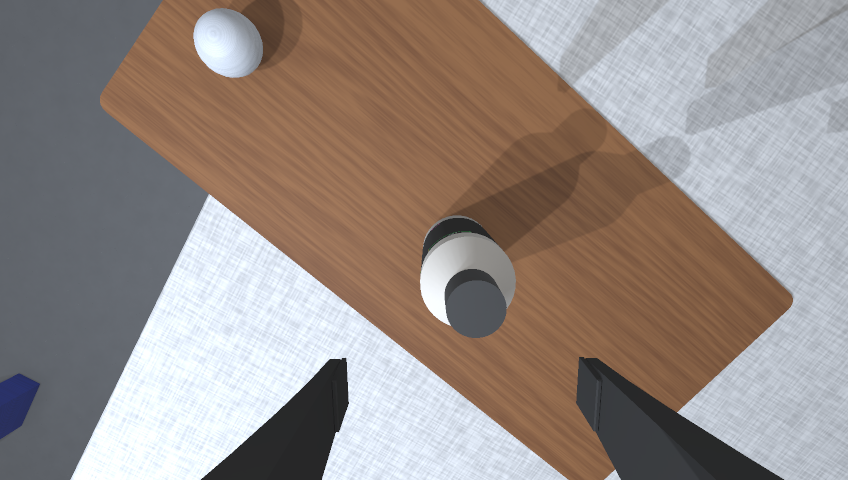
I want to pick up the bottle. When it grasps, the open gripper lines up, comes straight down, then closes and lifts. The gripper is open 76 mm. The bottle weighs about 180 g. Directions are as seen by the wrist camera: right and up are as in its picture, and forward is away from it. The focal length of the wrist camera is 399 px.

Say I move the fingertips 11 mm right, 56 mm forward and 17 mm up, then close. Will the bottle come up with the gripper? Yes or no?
Yes

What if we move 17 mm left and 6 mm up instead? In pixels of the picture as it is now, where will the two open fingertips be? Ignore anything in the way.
(298, 362) and (527, 361)

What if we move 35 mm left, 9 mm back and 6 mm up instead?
(231, 372) and (475, 372)

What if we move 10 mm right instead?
(377, 380) and (606, 379)

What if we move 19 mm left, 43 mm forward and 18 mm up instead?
(324, 306) and (497, 305)

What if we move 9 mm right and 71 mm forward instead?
(391, 331) and (540, 331)

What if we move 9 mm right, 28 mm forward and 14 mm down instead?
(384, 390) and (574, 389)
